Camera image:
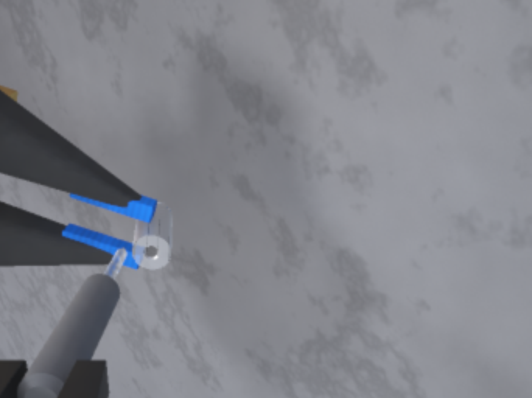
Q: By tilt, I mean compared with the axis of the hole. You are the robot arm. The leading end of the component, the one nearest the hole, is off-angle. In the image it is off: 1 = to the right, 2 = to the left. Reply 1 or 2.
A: 1

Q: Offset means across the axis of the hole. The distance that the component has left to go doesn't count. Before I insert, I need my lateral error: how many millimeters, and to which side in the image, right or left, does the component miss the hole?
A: 9.8 mm, left

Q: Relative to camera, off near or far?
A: Near

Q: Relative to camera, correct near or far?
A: Far

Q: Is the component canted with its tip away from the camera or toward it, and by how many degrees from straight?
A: Tip away from the camera, 9°

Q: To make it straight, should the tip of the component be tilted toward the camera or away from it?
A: The tip should be tilted 9° toward the camera.
